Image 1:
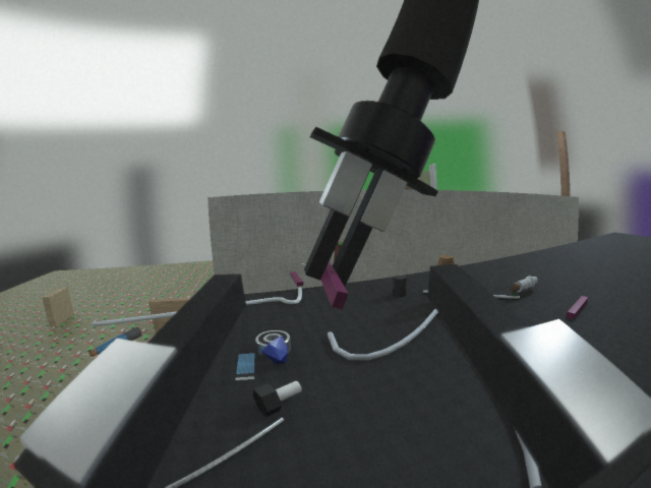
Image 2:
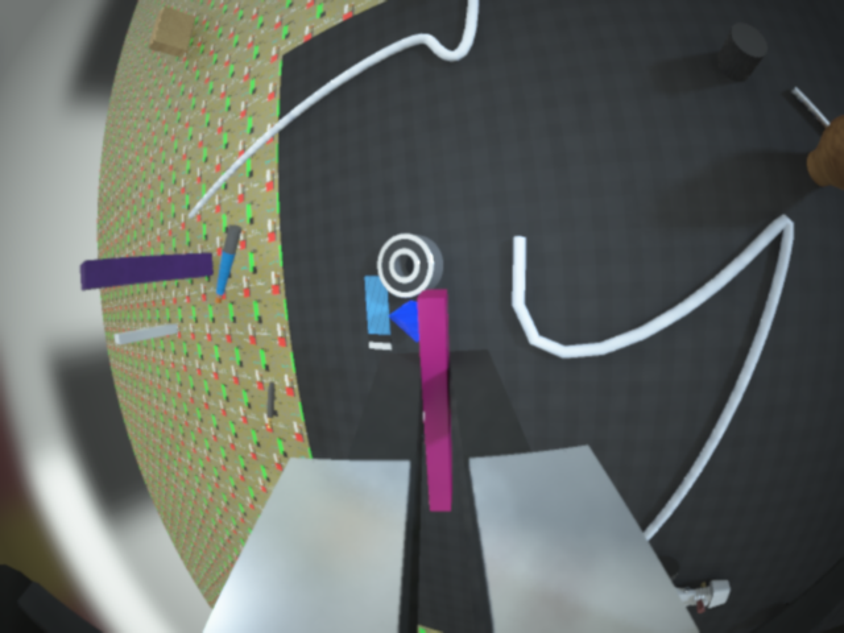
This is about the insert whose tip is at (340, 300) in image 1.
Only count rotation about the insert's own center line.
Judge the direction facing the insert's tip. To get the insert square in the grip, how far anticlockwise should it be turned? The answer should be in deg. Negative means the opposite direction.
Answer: -6
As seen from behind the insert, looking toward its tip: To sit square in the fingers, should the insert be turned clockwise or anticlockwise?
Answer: anticlockwise
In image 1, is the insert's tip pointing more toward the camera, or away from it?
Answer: toward
